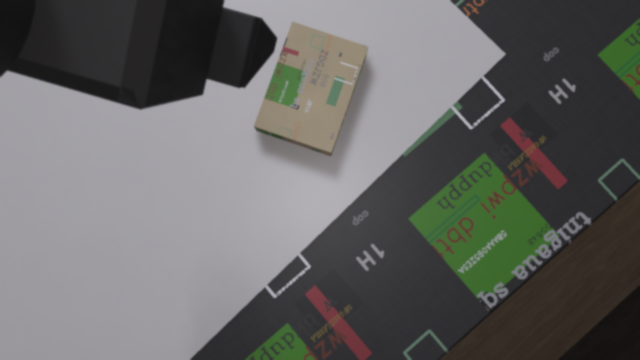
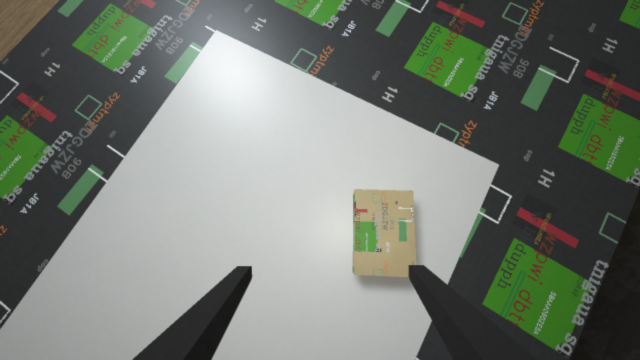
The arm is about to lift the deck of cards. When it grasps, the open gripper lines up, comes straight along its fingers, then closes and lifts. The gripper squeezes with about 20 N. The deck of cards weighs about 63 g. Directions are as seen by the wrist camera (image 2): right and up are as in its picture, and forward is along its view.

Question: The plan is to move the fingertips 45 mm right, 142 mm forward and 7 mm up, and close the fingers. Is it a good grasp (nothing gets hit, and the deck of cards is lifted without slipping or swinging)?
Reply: No

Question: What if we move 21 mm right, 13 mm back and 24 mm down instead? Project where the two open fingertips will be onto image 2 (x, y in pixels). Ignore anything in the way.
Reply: (291, 339) and (469, 340)

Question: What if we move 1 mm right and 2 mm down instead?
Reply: (254, 275) and (410, 274)
